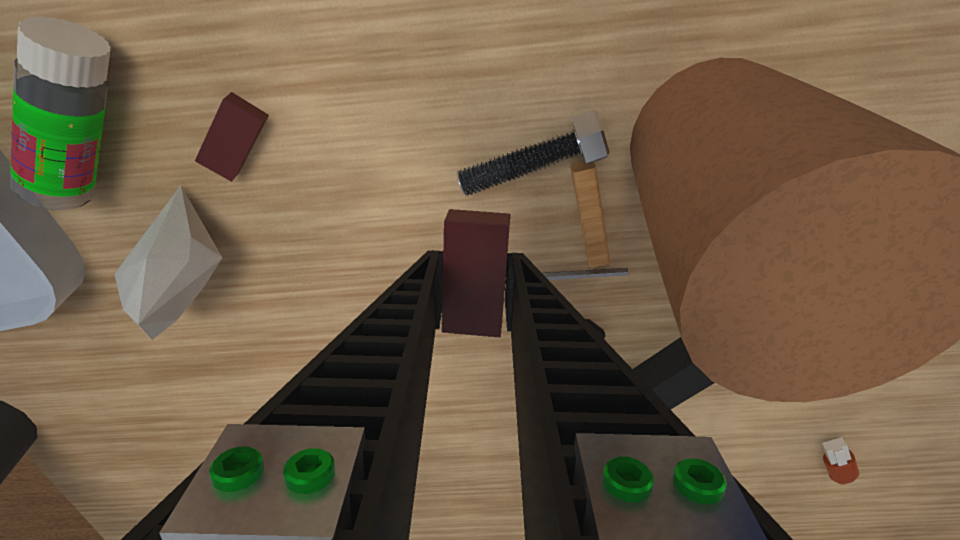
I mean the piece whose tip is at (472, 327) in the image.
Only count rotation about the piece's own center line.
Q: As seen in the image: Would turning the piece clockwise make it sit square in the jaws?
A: no
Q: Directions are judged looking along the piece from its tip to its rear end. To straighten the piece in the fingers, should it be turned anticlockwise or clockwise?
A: clockwise
